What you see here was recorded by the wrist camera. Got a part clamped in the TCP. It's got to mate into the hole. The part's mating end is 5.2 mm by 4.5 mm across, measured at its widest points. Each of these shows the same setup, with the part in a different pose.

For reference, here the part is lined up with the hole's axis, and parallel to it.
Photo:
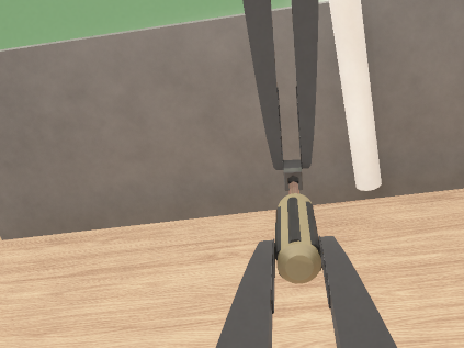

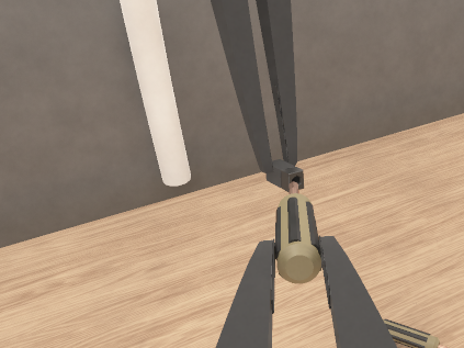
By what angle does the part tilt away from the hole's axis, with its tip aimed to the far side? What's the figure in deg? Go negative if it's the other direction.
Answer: 28
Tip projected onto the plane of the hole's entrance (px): (289, 183)
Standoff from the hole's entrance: 4.0 mm

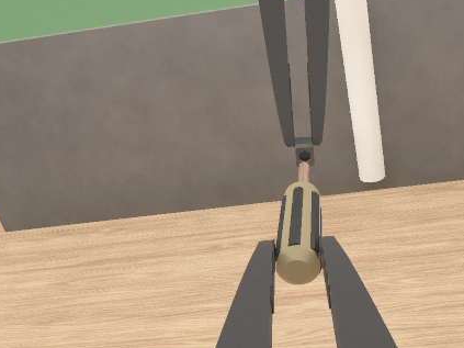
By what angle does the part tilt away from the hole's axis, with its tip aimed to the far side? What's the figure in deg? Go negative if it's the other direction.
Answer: -7
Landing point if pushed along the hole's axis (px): (303, 159)
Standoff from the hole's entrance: 13.0 mm

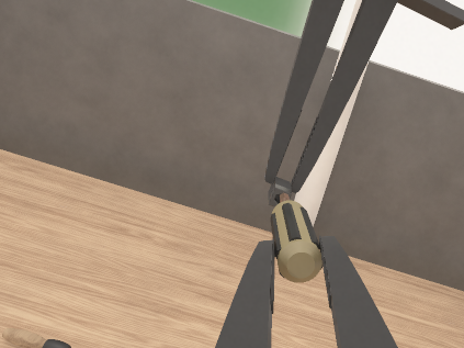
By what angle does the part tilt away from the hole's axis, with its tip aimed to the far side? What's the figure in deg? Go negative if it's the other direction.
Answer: 2
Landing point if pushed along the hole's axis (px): (283, 191)
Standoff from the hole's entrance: 10.3 mm

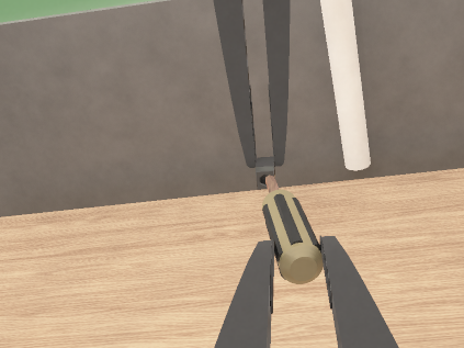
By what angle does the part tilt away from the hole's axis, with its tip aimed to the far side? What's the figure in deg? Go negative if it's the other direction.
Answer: 1
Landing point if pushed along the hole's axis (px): (270, 171)
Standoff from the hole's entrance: 11.6 mm

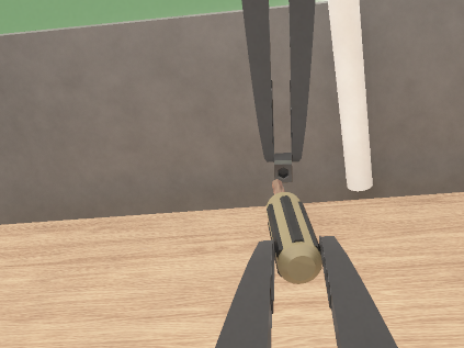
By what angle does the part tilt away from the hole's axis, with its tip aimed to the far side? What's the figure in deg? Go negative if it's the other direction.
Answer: -1
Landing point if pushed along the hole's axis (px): (276, 175)
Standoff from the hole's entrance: 14.6 mm

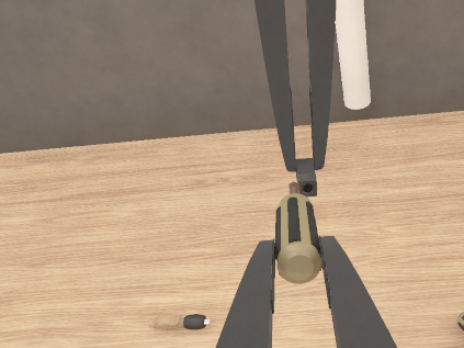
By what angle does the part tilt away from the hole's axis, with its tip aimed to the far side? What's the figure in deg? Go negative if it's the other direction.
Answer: 14
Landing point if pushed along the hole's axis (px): (293, 181)
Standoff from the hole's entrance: 4.2 mm
